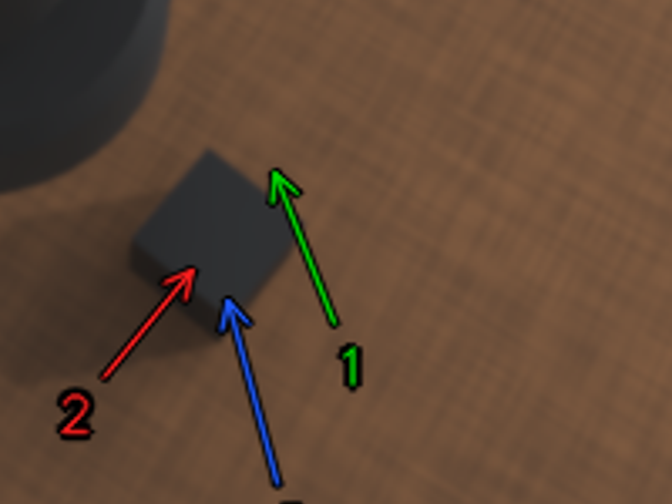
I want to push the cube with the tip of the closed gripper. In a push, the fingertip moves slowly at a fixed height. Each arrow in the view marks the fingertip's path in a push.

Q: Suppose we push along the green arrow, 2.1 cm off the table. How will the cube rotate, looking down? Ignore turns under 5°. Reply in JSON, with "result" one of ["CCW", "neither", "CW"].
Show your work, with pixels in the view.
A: The push goes from (334, 323) to (275, 173).
In the view, it goes mostly up.
The center of mass is at (214, 246). Projected to the push's height, it's at (215, 240).
The push's line passes right of the center of mass.
Pushing up, right of the center of mass, turns it counterclockwise.
Answer: {"result": "CCW"}
